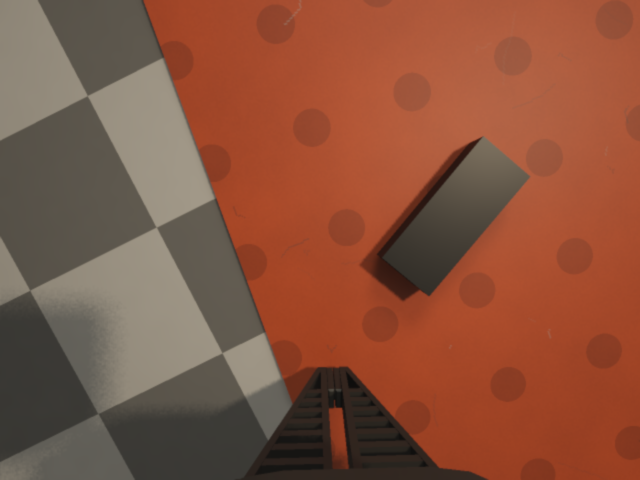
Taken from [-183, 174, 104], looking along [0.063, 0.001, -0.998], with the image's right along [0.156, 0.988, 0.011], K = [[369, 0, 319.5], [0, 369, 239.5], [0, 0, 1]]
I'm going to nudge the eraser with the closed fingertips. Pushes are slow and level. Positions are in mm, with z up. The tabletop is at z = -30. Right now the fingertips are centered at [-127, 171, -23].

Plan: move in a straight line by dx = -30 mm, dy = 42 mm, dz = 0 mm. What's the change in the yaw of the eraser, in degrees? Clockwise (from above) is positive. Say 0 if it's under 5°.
-13
